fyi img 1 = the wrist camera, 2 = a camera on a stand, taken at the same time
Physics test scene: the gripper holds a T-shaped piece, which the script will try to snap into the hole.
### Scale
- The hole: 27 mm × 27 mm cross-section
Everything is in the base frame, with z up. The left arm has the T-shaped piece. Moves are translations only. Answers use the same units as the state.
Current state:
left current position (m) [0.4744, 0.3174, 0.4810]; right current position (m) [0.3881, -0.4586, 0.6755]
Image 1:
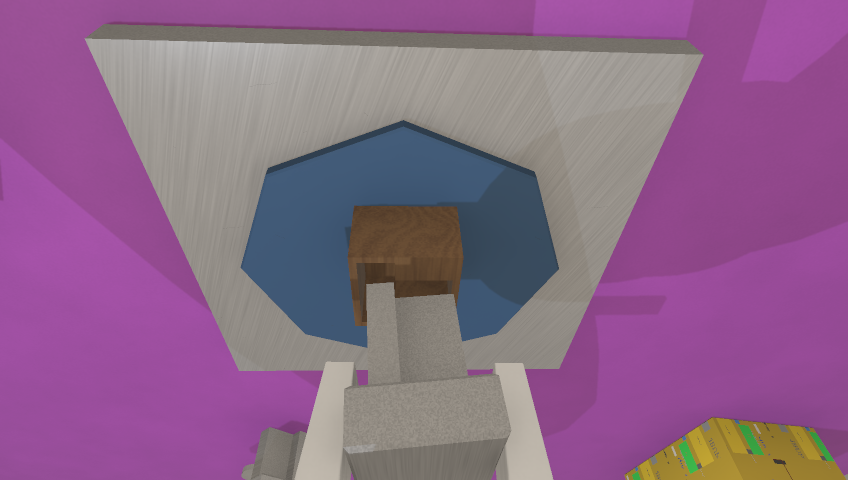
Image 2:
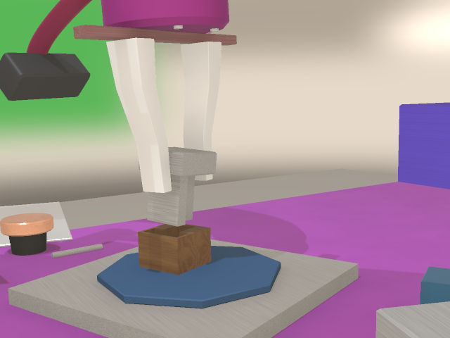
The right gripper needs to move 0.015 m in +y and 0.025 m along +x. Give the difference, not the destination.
[0.0250, 0.0150, 0.0000]
